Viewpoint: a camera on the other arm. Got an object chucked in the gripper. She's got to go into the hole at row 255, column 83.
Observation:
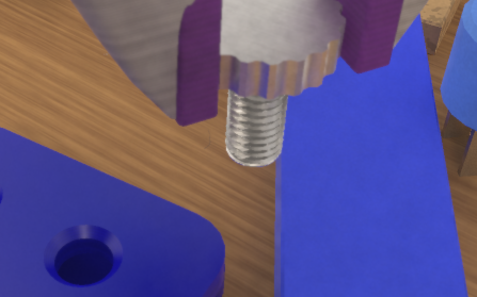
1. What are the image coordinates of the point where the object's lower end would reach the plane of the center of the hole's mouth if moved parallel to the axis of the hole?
[247, 208]
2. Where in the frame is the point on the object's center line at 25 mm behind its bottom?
[263, 33]
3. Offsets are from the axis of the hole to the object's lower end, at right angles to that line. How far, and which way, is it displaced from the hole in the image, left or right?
30.5 mm right
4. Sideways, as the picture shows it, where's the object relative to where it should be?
Too far right
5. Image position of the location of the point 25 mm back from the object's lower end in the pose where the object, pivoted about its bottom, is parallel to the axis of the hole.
[263, 33]
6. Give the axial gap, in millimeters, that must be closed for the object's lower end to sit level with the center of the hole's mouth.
15.9 mm
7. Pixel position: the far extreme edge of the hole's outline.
[84, 232]
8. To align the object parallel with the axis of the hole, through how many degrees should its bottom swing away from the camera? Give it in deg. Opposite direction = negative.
0
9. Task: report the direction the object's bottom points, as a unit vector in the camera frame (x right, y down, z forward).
[0.01, 0.67, 0.74]
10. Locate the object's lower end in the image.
[253, 148]
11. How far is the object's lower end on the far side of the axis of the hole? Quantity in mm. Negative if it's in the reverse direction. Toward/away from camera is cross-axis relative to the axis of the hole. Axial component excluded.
10.6
